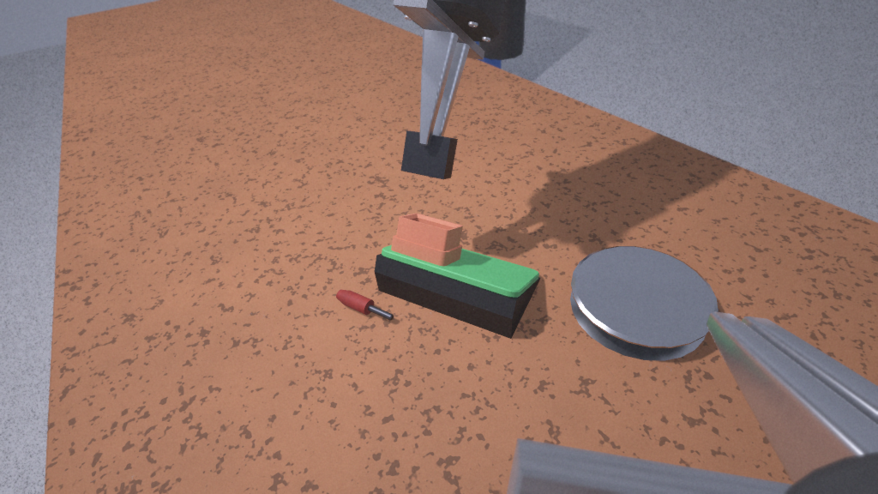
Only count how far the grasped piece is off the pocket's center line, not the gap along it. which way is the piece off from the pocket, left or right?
left
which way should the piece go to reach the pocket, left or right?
right
